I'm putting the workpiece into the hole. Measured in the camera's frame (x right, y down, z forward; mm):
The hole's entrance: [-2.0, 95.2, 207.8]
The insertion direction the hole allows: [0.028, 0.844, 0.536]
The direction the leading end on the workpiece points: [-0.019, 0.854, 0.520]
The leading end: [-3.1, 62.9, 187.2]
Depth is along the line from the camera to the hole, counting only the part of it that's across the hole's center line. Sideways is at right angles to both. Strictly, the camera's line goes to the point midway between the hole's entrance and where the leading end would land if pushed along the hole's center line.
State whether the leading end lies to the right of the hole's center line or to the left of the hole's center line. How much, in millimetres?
0.0 mm

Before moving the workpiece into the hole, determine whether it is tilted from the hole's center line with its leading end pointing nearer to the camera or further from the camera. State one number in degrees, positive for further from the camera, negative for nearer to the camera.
-0.9

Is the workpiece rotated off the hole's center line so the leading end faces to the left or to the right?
Left
